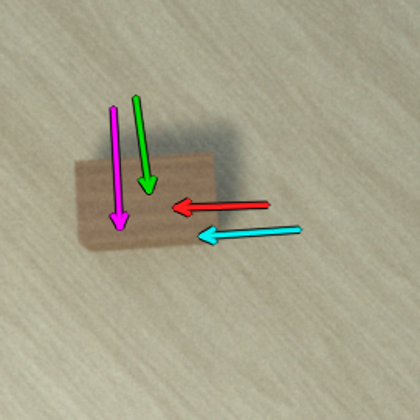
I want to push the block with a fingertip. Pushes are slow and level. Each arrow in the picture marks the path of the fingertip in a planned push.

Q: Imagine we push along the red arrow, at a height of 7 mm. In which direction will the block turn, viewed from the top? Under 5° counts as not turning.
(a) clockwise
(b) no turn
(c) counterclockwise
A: b
